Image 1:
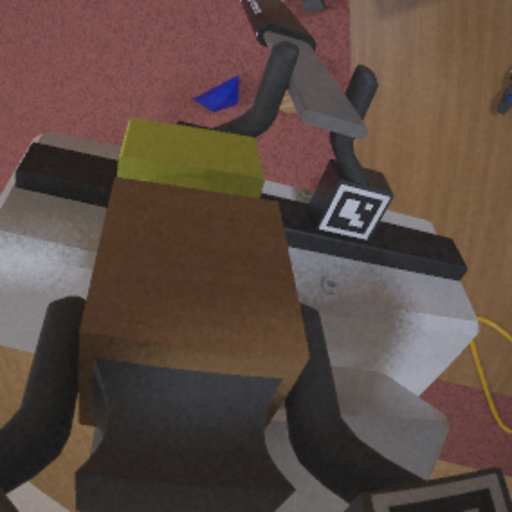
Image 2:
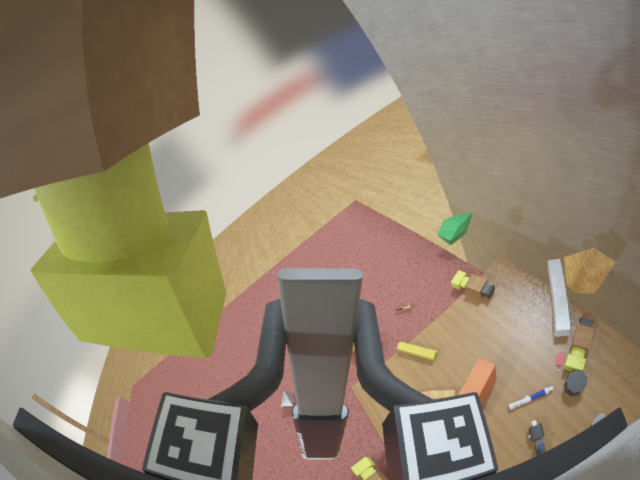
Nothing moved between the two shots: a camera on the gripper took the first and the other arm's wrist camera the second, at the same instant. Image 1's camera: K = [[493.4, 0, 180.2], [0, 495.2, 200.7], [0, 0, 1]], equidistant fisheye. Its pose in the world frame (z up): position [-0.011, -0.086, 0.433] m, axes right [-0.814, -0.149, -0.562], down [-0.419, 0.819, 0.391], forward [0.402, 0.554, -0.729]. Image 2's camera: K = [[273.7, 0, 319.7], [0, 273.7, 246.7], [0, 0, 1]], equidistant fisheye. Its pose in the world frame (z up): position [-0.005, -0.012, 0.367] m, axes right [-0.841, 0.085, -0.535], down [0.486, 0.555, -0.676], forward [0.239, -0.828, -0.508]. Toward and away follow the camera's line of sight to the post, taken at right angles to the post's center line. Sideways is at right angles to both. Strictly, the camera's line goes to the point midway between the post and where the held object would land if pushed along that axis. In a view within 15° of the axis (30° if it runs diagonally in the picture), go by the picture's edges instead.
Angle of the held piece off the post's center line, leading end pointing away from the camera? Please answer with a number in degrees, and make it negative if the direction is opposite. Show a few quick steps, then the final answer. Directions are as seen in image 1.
Leading end at [188, 155]
50 mm back along its center line: [182, 361]
If it were straight, that would be at [177, 352]
The difference has a component of 10.5 px away from the camera
At about 5.33 px/mm, that's 10.5 / 5.33 = 2.0 mm
Its tail end leans asin(2.0 / 50) = 2° that way, so its leading end points towards the camera
Final answer: -2
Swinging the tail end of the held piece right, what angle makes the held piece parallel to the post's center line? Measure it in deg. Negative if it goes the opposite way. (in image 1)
0
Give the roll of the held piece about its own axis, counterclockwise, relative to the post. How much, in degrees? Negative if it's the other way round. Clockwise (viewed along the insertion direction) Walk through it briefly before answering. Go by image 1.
Across its leading end, its midline runs from [125, 145] to [249, 164]
Matched to the post, that would run from [126, 141] to [248, 168]
So it's rolled about 4° counterclockwise
Final answer: 4
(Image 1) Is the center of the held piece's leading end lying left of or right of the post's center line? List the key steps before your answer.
Leading end at [188, 155], post at [335, 124]
Gap along the axis ≈ 1.5 mm
Pushed straight on, it lands at [188, 151]
Its miss has a component of 150.2 px left
Scale that way ≈ 4.89 px/mm
Offset = 150.2 / 4.89 = 30.7 mm
Final answer: Left
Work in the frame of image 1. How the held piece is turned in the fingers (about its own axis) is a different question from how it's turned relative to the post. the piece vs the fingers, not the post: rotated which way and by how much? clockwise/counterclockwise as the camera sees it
clockwise, 9°
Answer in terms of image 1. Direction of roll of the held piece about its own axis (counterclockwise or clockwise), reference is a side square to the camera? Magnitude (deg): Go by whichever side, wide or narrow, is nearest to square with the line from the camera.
9° clockwise
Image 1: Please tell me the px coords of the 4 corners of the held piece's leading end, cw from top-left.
[129, 116], [257, 137], [241, 190], [122, 172]
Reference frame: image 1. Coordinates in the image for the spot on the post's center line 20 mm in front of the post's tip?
[361, 175]
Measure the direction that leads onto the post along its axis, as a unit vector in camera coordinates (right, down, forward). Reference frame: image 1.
[0.04, -0.55, 0.83]
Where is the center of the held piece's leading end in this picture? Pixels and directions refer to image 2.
[147, 317]
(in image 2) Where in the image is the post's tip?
[320, 273]
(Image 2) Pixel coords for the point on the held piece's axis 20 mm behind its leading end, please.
[95, 205]
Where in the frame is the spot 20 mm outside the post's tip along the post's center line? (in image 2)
[320, 164]
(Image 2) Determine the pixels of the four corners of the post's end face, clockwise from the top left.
[278, 268], [361, 268], [363, 279], [276, 279]
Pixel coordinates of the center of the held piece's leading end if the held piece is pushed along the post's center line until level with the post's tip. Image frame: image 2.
[151, 324]
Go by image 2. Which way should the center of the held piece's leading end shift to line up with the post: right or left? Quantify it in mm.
30.7 mm right
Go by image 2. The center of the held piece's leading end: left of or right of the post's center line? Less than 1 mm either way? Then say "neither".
Left
